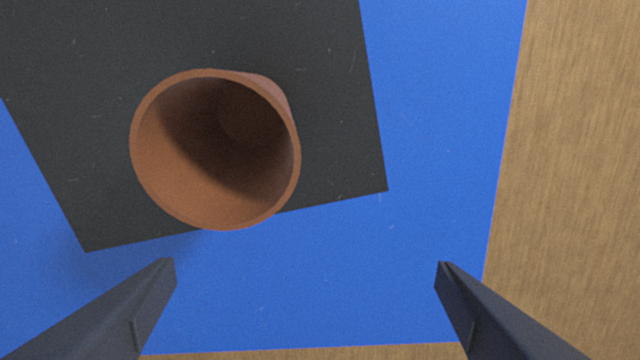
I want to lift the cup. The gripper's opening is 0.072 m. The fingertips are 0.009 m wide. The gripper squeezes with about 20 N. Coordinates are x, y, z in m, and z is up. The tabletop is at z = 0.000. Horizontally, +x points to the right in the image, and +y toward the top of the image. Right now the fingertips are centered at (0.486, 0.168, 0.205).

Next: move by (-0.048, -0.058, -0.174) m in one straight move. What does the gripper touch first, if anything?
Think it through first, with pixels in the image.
Path of the gripper's tip: (307, 272) to (250, 198)
Height above the table: 0.205 m to 0.031 m
After 0.099 m, a finger hits the cup at (195, 223).
Answer: The cup

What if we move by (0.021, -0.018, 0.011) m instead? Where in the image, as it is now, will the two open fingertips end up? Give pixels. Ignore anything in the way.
(251, 350) and (516, 352)

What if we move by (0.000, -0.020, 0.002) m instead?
(183, 332) and (430, 333)

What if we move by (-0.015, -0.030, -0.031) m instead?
(177, 288) and (363, 290)

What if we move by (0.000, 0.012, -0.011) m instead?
(183, 213) and (428, 217)
